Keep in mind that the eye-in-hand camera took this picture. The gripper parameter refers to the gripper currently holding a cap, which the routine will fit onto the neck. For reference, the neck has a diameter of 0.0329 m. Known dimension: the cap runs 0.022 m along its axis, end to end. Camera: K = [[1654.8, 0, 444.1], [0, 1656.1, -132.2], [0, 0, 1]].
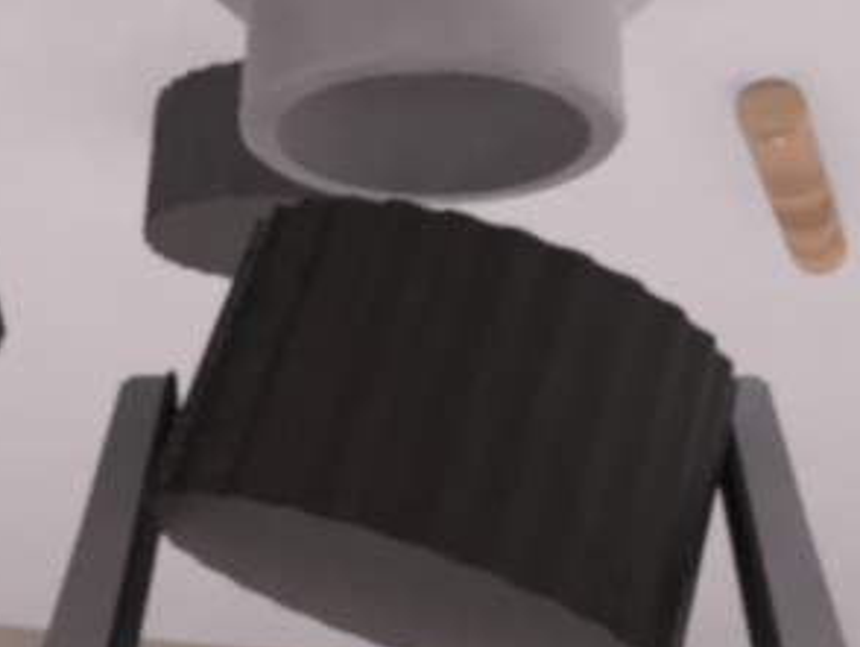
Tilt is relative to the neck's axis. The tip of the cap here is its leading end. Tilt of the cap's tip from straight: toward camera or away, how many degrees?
Away, 3°
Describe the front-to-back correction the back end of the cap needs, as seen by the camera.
Leaning away from the camera
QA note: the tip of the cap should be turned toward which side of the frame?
Left
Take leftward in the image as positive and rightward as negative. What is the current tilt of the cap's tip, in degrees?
-17°
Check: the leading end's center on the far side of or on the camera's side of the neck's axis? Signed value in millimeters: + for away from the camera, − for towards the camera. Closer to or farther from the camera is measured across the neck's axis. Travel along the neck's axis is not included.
0
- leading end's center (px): (487, 320)
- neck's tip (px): (433, 138)
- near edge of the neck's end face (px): (430, 58)
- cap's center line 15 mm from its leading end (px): (430, 507)
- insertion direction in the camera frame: [0.00, -0.85, 0.53]
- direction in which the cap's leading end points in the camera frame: [0.30, -0.78, 0.55]
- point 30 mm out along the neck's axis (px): (431, 511)
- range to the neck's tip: 14.2 cm
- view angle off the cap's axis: 71°
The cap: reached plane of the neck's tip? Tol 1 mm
no
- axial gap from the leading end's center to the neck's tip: 16 mm
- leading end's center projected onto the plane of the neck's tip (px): (485, 138)
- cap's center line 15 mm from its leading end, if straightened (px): (490, 518)
